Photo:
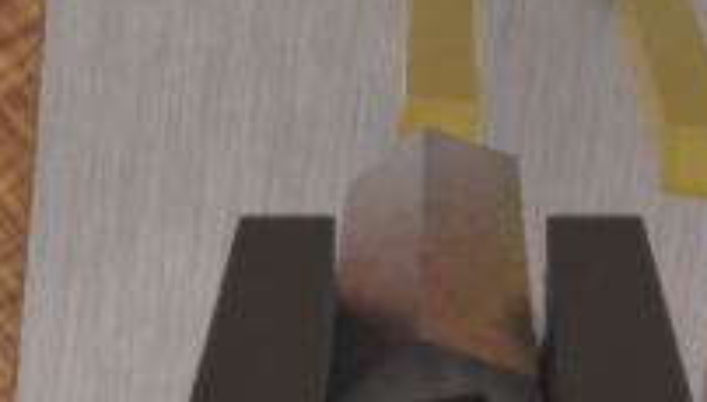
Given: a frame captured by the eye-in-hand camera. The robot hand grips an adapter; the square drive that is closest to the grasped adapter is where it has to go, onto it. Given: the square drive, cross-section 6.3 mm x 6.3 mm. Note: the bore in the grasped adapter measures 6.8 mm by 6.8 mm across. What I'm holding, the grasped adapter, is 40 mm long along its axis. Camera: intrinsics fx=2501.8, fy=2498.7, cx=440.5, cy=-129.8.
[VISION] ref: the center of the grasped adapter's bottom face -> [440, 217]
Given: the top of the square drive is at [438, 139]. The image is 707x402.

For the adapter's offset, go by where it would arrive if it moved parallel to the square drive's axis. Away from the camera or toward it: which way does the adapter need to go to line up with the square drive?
away

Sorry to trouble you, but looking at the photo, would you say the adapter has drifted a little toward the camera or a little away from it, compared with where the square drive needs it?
toward

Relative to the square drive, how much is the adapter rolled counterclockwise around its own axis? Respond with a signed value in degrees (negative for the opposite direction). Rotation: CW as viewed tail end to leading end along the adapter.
16

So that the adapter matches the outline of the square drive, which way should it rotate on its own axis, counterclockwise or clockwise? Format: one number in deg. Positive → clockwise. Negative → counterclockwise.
16
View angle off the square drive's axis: 18 degrees
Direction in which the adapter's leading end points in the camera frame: [0.00, -0.21, 0.98]
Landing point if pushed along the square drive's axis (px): [440, 112]
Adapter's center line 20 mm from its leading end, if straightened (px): [440, 320]
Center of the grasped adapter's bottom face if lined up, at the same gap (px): [437, 247]
